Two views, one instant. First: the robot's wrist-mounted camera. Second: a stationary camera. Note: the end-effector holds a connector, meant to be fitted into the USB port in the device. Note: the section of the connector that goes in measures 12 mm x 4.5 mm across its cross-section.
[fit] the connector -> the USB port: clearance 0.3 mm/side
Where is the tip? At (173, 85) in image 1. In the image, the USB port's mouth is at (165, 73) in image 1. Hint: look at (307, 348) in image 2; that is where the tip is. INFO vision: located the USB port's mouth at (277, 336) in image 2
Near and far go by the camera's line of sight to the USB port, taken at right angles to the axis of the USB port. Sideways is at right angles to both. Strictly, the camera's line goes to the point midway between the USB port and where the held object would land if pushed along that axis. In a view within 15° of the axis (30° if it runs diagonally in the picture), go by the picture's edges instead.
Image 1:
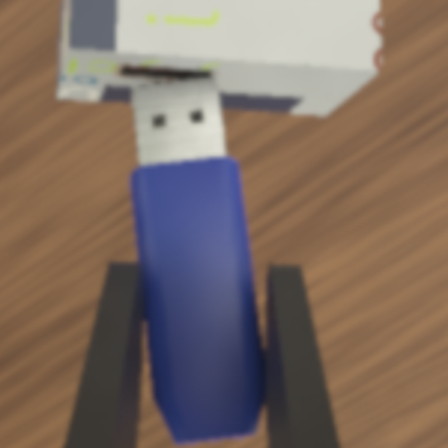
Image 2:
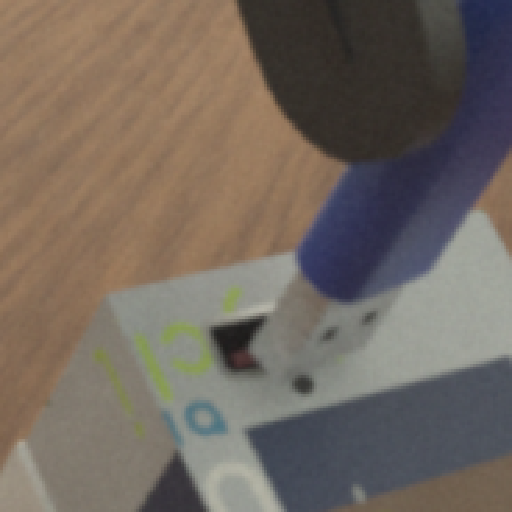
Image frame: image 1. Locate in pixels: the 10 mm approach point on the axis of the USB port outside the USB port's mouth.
(163, 143)
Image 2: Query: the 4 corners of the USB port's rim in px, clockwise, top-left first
(206, 327), (322, 299), (346, 345), (230, 375)
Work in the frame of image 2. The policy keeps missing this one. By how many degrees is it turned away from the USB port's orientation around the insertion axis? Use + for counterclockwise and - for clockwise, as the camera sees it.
11°
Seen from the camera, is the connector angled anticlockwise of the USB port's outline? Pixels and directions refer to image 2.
Yes
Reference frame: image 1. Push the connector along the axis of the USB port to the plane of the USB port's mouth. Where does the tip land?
(173, 78)
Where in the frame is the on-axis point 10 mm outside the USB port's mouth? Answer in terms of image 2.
(316, 275)
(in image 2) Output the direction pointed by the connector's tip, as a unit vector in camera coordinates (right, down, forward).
[-0.45, 0.70, 0.55]
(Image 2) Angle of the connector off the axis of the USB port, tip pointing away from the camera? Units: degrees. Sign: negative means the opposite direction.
-9
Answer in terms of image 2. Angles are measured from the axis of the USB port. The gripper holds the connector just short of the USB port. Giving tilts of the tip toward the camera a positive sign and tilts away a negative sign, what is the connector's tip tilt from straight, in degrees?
+9°
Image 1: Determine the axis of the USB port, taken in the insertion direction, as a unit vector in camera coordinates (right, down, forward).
[0.02, -0.97, 0.24]
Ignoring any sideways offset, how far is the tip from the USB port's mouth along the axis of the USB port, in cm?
0.11 cm
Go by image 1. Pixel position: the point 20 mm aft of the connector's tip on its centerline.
(190, 223)
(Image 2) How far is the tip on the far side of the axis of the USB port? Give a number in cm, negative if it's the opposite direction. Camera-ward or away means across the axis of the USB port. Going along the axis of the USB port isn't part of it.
-0.01
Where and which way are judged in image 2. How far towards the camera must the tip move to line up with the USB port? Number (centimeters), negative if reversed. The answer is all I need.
-0.01
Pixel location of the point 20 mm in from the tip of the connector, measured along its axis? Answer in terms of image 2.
(402, 200)
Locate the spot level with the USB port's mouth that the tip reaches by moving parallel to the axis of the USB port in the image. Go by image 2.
(303, 354)
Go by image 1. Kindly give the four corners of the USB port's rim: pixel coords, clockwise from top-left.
(122, 64), (213, 70), (206, 81), (118, 75)
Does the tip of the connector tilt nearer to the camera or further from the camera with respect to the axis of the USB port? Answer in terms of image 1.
Further
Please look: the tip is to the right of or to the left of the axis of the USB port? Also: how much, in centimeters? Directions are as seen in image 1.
Right, 0.12 cm
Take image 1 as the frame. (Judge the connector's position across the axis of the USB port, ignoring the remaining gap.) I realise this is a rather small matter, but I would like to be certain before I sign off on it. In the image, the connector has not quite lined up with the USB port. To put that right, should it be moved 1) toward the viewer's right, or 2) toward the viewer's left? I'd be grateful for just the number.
2
